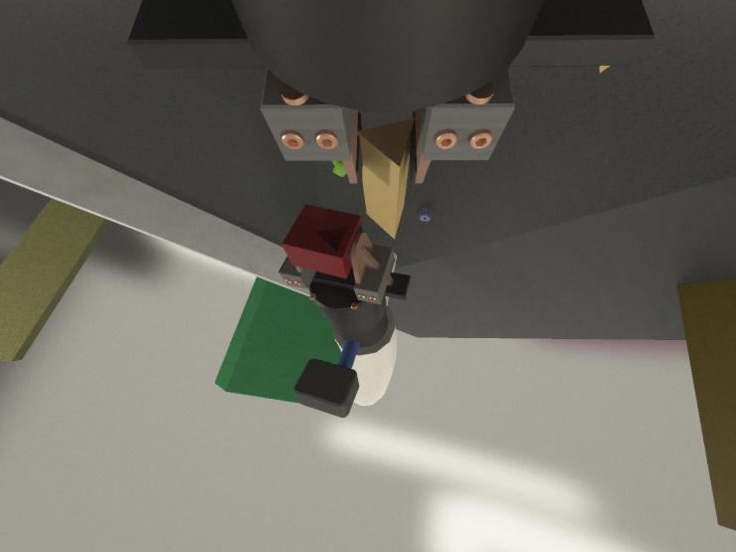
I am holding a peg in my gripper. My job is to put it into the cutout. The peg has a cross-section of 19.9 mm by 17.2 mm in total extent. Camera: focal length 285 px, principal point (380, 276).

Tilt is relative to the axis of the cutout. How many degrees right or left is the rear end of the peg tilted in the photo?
2° left.
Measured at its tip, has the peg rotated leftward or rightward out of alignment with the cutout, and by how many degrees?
Rightward, 2°
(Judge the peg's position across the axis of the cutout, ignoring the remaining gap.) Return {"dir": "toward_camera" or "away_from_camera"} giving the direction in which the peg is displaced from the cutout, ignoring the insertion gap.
{"dir": "toward_camera"}
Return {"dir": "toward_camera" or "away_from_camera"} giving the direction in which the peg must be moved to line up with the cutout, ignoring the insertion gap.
{"dir": "away_from_camera"}
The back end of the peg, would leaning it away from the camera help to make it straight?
Yes
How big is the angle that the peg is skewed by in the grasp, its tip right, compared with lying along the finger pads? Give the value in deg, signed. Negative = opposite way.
0
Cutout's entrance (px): (333, 236)
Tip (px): (388, 219)
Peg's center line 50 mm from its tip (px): (389, 149)
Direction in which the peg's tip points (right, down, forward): [0.02, 0.28, 0.96]
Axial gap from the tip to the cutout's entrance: 23.8 mm
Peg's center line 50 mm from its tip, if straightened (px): (389, 123)
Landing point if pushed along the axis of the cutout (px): (388, 247)
